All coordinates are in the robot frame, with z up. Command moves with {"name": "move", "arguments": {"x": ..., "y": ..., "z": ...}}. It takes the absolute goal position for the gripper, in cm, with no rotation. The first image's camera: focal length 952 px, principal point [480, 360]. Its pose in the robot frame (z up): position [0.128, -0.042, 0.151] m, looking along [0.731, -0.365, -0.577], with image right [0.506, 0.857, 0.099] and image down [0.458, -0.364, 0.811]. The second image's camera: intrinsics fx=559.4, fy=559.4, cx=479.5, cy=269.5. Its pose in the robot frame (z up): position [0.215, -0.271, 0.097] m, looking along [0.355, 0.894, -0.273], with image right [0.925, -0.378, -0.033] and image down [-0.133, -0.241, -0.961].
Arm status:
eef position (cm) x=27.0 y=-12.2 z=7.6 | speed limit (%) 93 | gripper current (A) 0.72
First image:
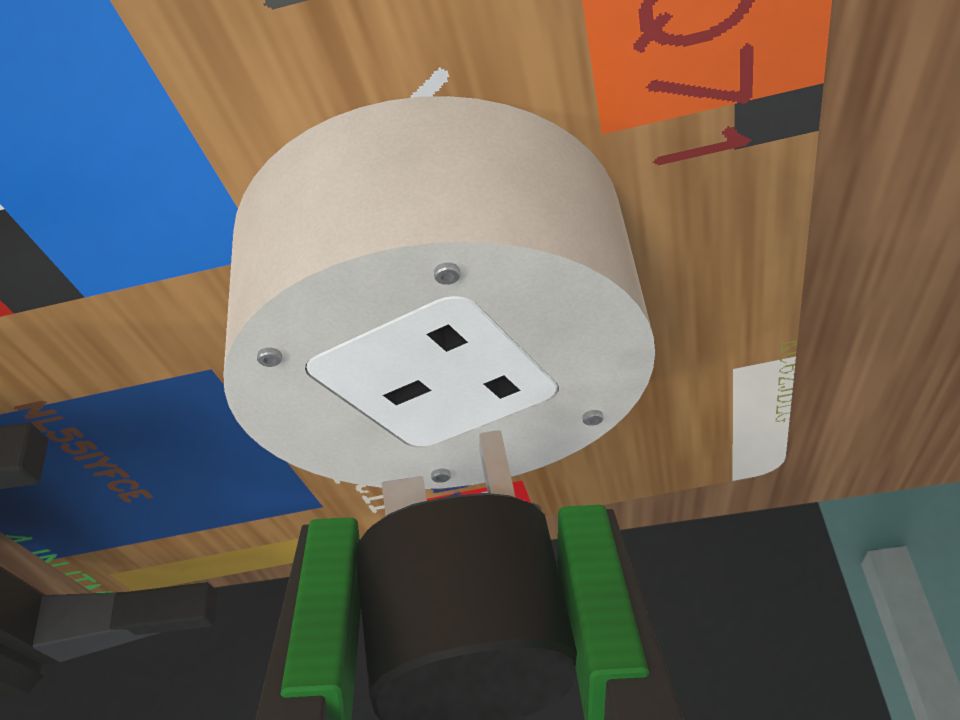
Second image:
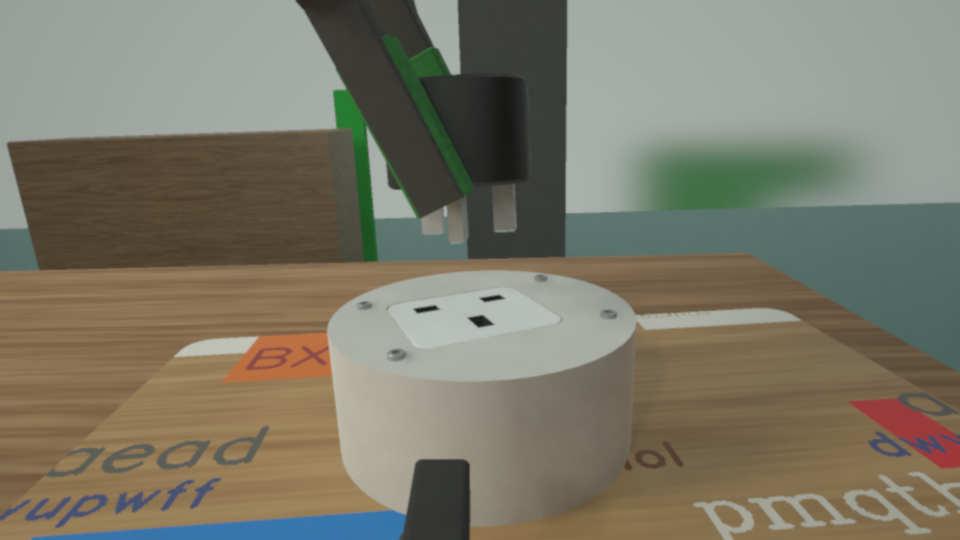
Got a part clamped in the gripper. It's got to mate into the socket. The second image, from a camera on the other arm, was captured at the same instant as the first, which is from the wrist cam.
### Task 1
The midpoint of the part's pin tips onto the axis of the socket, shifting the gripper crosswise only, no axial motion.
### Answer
{"name": "move", "arguments": {"x": 27.1, "y": -12.2, "z": 7.6}}
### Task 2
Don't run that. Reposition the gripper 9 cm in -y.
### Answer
{"name": "move", "arguments": {"x": 27.0, "y": -21.2, "z": 7.6}}
